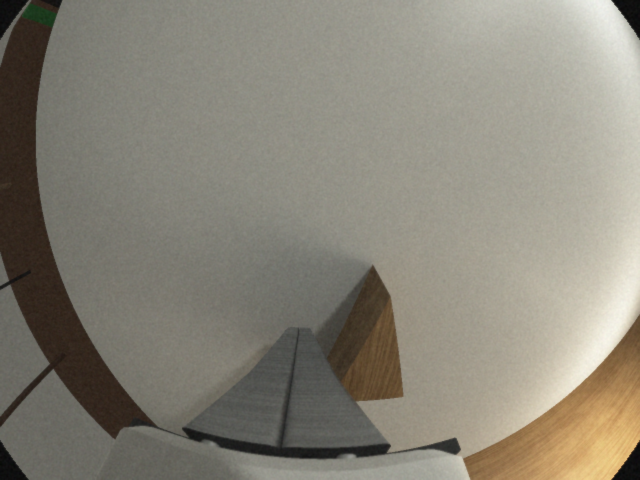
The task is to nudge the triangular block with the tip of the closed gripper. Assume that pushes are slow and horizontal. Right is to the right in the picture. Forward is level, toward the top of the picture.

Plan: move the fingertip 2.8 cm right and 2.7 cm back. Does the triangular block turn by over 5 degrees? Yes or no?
Yes

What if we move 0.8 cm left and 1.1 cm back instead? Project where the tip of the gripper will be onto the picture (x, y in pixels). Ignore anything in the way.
(286, 345)
